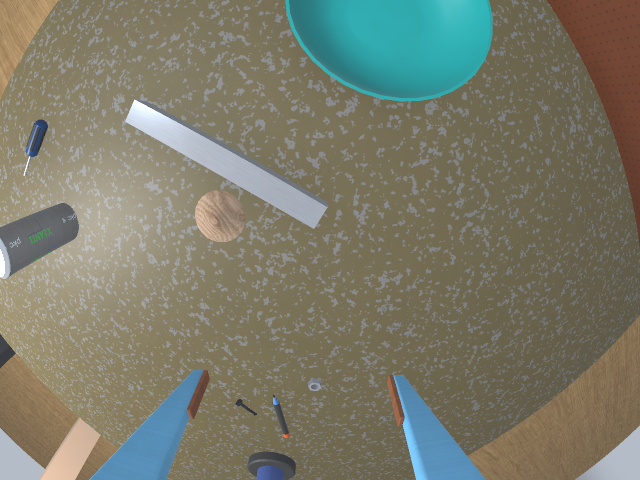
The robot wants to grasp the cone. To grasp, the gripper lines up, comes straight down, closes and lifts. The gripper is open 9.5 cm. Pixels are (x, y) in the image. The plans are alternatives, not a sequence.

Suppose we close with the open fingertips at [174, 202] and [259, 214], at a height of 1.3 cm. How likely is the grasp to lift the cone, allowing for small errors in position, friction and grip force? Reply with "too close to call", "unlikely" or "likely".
unlikely

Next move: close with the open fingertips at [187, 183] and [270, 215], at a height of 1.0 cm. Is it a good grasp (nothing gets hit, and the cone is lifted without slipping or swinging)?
No

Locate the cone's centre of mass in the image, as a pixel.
[218, 217]
